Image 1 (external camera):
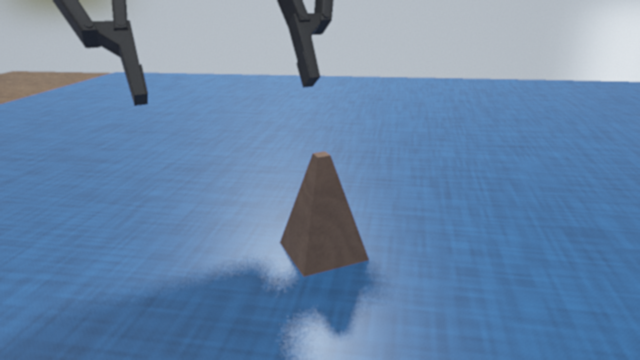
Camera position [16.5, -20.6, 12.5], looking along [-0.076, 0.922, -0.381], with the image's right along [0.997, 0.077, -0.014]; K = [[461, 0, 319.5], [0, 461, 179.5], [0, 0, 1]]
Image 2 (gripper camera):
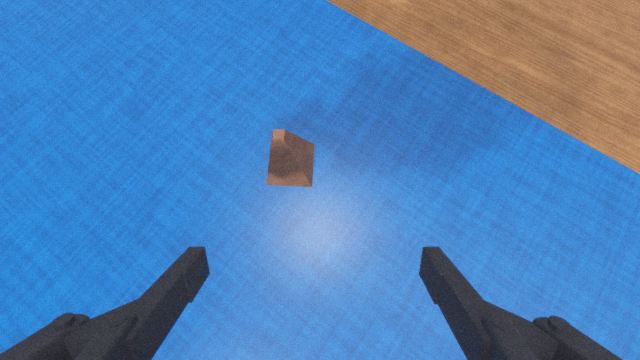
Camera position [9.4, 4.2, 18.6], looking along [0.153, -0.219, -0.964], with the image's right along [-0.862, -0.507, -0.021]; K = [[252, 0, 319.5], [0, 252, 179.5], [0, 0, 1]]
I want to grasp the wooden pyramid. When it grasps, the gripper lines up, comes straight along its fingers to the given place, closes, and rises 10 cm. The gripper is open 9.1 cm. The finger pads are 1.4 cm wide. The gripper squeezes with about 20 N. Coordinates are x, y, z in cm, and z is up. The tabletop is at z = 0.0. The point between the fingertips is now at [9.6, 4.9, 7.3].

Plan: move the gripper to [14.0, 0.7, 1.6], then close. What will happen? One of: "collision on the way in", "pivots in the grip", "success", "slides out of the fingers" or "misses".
success

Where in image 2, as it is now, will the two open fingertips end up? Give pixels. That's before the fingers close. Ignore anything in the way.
[229, 171] and [358, 170]

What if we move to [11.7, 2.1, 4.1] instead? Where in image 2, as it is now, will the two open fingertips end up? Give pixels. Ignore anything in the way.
[233, 197] and [387, 196]

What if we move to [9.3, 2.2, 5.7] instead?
[257, 215] and [436, 215]

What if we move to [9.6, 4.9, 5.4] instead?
[225, 258] and [406, 258]

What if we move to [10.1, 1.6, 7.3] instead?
[242, 190] and [440, 189]
